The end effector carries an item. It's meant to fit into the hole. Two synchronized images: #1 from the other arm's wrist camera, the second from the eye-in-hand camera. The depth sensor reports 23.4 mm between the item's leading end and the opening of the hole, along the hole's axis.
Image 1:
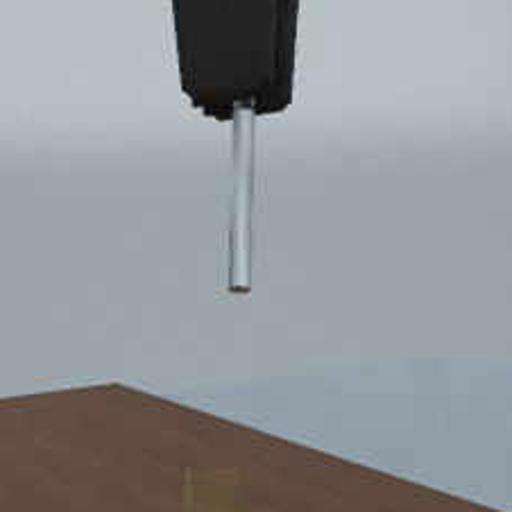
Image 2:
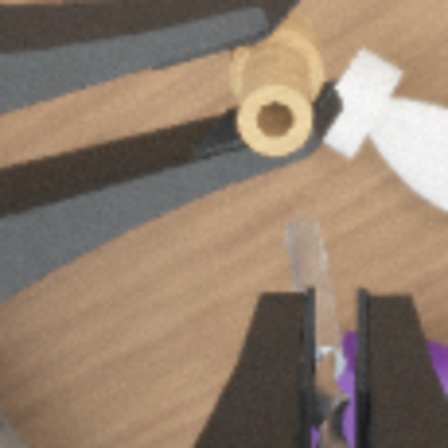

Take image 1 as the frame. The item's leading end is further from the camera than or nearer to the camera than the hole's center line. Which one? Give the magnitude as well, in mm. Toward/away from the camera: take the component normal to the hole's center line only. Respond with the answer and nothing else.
Further, 1.6 mm
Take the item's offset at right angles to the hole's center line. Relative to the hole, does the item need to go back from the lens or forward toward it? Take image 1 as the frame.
Forward toward the lens, 1.6 mm.
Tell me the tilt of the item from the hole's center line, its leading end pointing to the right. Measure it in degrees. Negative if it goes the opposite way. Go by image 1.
-1
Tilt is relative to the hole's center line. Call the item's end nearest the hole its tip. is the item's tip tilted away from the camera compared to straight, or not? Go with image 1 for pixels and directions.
no
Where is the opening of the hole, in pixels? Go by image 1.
(215, 469)
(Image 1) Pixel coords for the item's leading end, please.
(239, 291)
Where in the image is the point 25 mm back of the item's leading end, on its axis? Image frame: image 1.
(243, 114)
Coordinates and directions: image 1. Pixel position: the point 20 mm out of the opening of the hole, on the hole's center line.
(215, 314)
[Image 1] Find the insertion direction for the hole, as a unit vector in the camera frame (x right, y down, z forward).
[0.00, 0.99, -0.15]
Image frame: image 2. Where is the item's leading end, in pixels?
(303, 230)
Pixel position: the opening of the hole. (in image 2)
(275, 120)
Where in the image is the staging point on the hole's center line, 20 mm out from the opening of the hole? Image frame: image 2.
(273, 192)
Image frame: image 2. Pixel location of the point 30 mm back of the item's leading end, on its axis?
(328, 397)
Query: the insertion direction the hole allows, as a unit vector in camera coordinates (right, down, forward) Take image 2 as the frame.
[-0.04, -0.21, 0.98]
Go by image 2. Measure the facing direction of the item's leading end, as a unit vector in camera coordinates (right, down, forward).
[-0.09, -0.22, 0.97]
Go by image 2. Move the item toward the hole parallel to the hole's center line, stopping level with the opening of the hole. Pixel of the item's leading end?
(300, 141)
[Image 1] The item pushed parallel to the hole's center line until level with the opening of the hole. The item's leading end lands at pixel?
(239, 469)
